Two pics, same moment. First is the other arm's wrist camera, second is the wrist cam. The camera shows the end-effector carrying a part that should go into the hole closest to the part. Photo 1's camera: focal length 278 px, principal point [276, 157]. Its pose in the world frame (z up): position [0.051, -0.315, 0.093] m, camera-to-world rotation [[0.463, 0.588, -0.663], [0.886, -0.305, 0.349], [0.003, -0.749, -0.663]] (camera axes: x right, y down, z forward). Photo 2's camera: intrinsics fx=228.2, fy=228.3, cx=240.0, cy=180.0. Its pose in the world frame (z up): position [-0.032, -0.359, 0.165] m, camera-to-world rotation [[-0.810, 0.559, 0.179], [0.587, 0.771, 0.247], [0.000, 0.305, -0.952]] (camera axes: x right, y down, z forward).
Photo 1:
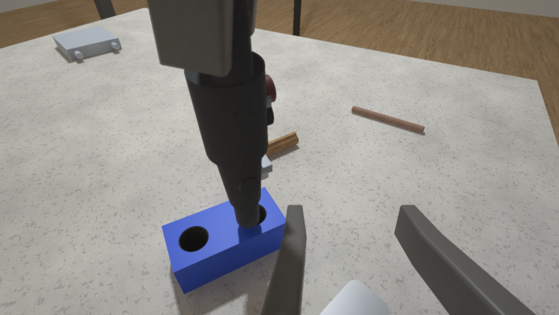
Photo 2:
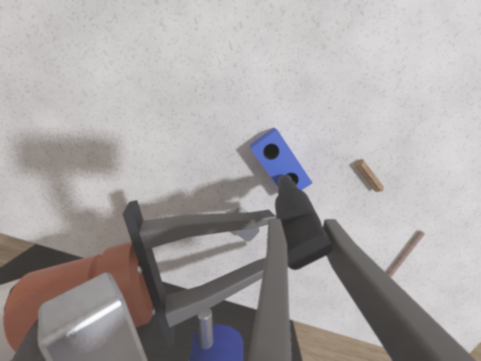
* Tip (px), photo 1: [248, 218]
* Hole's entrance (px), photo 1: [252, 214]
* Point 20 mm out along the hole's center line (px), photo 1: [250, 187]
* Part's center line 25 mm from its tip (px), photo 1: [243, 186]
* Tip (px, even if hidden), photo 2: [284, 180]
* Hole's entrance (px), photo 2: [290, 180]
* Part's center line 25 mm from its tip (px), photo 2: [288, 191]
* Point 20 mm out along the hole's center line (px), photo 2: [296, 188]
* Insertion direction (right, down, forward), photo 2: [0.00, -0.31, 0.95]
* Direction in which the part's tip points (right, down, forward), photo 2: [0.09, -0.31, 0.95]
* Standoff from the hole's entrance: 4.4 mm
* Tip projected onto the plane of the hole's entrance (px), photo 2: [283, 179]
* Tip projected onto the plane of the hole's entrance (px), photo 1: [248, 223]
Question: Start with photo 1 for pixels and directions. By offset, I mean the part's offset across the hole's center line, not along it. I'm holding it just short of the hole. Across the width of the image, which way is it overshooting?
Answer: To the left.
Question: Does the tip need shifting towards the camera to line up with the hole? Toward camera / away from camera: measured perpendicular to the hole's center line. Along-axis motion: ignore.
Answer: No
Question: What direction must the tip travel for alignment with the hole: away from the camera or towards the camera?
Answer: Away
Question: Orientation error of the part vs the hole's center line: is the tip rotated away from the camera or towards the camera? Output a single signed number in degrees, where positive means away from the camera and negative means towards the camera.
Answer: 5
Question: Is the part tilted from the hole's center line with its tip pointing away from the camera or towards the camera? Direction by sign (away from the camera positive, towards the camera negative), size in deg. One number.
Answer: 5
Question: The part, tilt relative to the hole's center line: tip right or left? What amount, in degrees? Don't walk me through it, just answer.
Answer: 1 deg right
